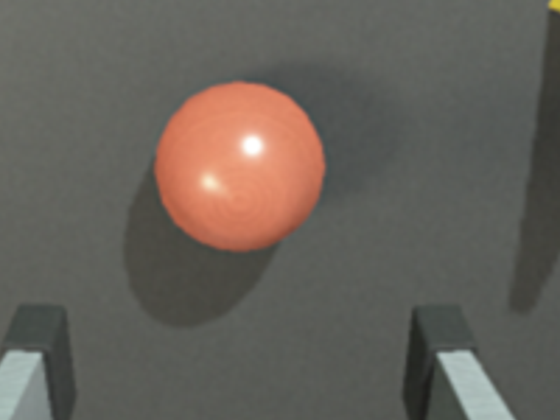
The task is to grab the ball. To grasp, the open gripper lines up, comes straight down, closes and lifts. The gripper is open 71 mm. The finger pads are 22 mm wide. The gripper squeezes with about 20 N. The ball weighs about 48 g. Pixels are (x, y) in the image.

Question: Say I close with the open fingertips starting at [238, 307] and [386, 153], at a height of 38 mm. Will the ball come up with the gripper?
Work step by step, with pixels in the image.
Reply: Way in: clear.
The fingers overlap it by 9 mm from their tips.
They meet a corner or a slope.
That's too steep for friction to hold.
Answer: No
